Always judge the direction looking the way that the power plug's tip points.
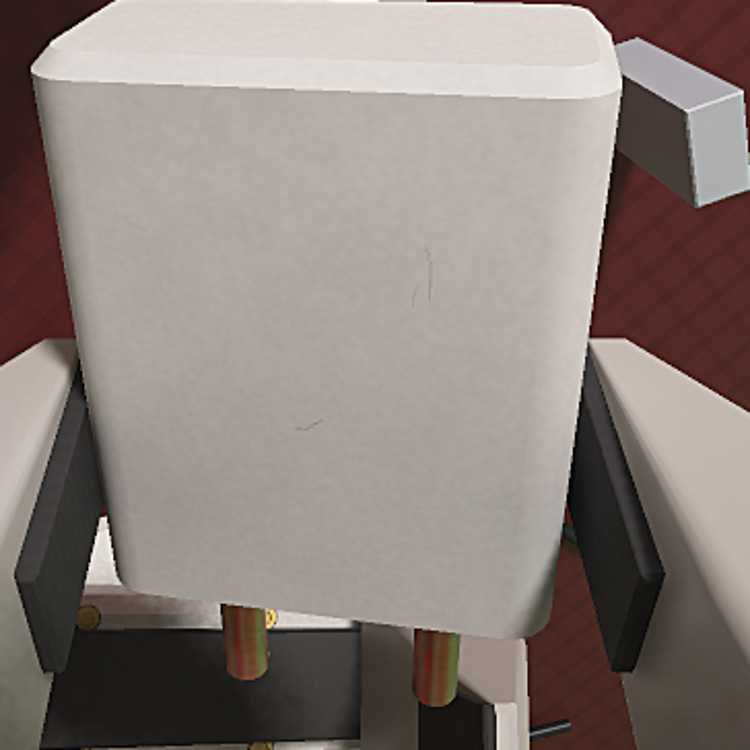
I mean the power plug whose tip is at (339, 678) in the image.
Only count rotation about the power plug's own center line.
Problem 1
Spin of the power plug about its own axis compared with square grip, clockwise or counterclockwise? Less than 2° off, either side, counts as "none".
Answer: Clockwise

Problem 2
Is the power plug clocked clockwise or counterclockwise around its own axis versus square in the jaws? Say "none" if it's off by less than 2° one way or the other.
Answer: Clockwise
